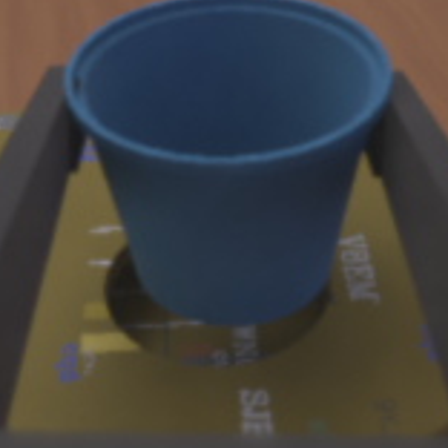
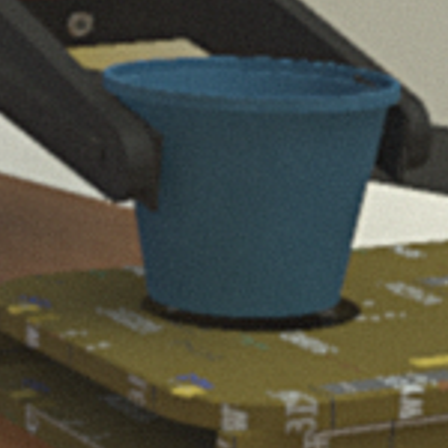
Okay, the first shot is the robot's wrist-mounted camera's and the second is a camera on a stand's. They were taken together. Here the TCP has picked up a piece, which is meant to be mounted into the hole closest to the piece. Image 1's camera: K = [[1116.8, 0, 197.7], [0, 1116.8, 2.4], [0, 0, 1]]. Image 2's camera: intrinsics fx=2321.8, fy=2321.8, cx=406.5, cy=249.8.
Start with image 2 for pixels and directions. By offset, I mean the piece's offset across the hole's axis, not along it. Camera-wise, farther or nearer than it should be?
Nearer
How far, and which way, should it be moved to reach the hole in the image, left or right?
1.2 mm right
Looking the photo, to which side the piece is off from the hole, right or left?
Left
